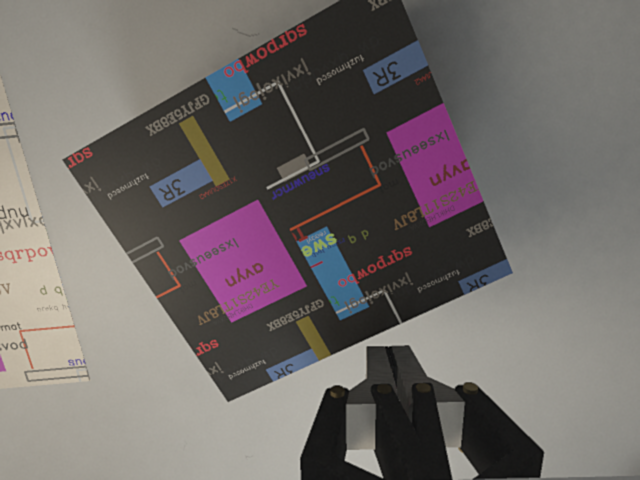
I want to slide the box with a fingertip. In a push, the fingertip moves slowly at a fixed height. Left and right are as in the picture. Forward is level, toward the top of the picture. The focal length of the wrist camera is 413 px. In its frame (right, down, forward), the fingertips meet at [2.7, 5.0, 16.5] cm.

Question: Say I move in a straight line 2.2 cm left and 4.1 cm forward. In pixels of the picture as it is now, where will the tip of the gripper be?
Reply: [332, 267]

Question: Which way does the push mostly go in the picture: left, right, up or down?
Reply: up

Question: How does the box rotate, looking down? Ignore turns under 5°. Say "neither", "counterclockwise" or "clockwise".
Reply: neither

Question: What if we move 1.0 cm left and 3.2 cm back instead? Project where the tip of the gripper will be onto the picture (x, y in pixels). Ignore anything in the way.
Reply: [360, 432]

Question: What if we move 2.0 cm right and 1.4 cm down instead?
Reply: [428, 345]

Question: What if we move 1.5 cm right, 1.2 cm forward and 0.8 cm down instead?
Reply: [422, 329]
